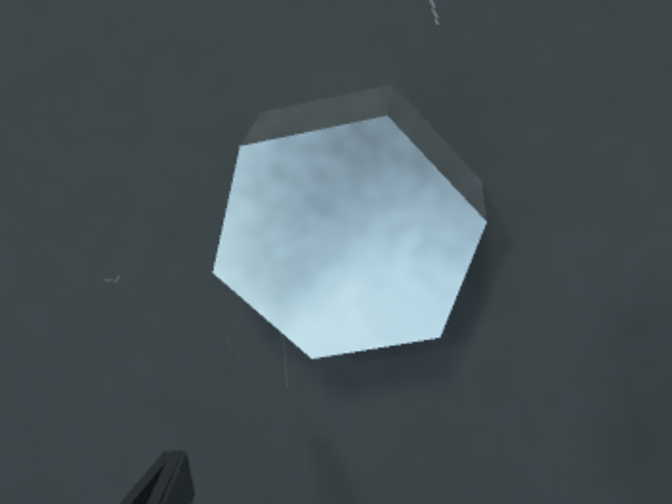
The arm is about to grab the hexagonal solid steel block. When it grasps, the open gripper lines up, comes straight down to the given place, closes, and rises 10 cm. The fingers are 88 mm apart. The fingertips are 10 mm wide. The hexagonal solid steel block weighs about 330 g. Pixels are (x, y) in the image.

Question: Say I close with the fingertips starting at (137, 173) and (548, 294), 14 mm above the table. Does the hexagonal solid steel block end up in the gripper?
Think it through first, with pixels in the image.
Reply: Way in: clear.
The fingers overlap it by 7 mm from their tips.
Width at the pads: 48 mm
Once gripped, the pads press on it head-on.
Weight: about 330 g
Center of mass: (351, 225), 1 mm horizontally from the middle of where it's gripped
The pads can hold that.
Answer: Yes
